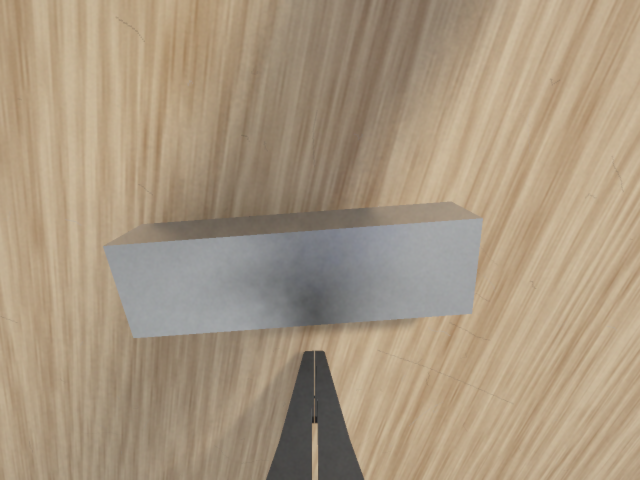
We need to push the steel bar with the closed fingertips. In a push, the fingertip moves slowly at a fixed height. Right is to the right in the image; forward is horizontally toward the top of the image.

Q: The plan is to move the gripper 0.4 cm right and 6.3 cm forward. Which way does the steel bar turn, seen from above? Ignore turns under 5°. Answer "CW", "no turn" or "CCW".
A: CCW

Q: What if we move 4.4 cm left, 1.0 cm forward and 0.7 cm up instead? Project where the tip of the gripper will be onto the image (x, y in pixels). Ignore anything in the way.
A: [213, 347]

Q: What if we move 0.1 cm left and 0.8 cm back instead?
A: [312, 366]

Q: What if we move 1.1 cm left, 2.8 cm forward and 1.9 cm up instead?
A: [283, 330]

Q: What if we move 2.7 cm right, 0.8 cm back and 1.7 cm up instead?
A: [376, 395]
